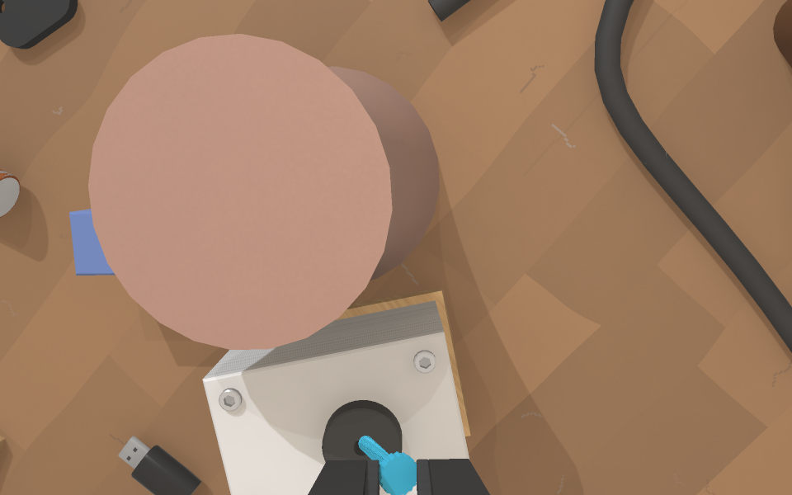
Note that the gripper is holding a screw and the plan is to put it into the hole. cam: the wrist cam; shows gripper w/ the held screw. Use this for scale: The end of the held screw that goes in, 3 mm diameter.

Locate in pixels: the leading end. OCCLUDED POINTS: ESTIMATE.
(365, 442)
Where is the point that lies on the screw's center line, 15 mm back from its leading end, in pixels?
(392, 468)
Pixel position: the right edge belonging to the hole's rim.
(370, 448)
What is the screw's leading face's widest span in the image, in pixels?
15 px
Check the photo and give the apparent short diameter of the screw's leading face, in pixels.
13 px
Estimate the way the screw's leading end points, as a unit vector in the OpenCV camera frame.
[-0.36, -0.04, 0.93]
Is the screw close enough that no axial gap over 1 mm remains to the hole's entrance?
no
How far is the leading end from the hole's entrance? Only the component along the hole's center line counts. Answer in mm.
11.1 mm
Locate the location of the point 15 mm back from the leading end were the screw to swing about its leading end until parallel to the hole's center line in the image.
(361, 477)
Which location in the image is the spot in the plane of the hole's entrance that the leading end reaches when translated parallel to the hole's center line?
(367, 421)
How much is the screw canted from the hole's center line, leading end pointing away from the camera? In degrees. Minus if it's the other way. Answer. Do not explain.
7.6
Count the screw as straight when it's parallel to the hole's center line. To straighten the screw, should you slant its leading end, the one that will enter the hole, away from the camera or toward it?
toward
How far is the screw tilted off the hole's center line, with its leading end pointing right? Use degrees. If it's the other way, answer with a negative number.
-21.0
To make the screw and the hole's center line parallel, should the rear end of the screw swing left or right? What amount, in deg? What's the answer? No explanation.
left, 21.0°
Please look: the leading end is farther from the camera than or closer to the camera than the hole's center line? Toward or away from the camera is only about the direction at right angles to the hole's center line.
closer
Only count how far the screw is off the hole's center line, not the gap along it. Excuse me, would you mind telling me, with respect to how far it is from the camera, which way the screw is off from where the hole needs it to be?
Too near the camera
